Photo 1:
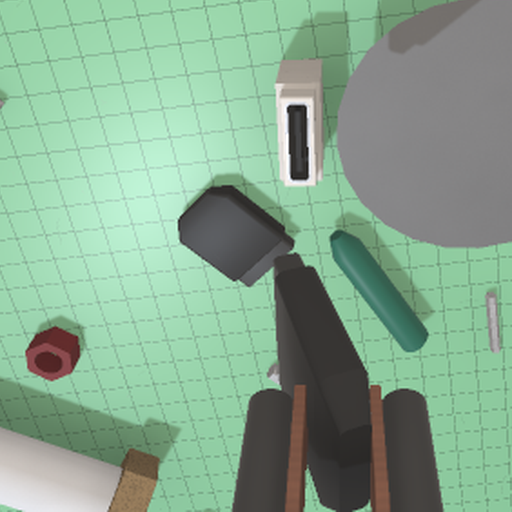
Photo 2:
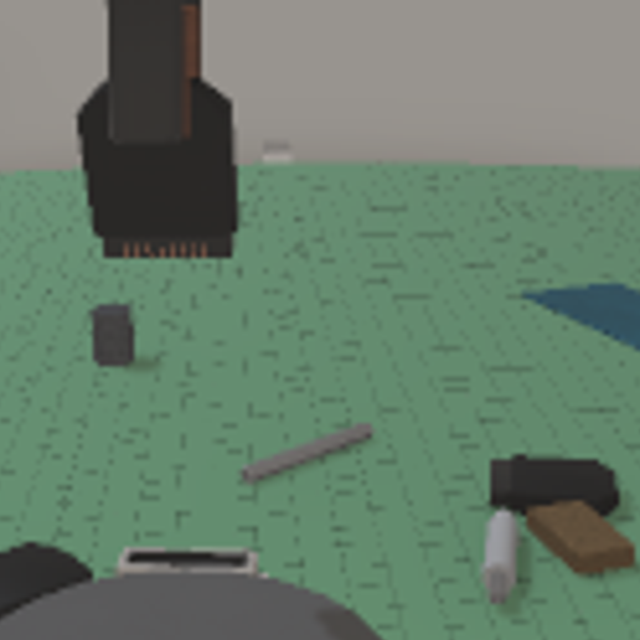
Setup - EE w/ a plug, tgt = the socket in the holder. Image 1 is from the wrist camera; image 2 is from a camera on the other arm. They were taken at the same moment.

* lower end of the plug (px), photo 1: (288, 306)
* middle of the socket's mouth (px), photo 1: (298, 143)
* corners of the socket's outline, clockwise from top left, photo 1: (286, 104), (306, 104), (309, 180), (290, 180)
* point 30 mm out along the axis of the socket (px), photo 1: (292, 190)
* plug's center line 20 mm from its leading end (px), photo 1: (315, 373)
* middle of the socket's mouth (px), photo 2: (187, 558)
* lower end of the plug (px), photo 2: (169, 251)
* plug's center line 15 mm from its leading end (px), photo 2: (162, 193)
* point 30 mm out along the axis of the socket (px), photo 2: (182, 445)
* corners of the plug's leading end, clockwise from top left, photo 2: (108, 244), (235, 244), (231, 259), (103, 259)
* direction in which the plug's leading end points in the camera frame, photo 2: [0.01, 0.69, 0.72]
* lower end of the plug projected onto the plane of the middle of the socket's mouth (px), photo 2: (181, 563)
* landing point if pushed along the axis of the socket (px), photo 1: (305, 146)

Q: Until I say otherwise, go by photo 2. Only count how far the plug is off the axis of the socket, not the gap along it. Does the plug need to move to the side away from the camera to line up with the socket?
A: Yes

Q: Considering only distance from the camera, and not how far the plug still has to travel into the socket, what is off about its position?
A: It is too close to the camera

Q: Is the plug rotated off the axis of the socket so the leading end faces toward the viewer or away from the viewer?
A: away

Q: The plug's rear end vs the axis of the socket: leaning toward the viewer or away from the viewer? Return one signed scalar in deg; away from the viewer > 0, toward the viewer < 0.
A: -20

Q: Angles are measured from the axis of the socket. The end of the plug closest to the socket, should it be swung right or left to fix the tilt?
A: It should be swung left.

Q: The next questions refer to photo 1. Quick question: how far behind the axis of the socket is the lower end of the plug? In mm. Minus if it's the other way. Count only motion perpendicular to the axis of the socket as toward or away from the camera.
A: 0.9

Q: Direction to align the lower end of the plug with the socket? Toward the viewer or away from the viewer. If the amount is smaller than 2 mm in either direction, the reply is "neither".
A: neither
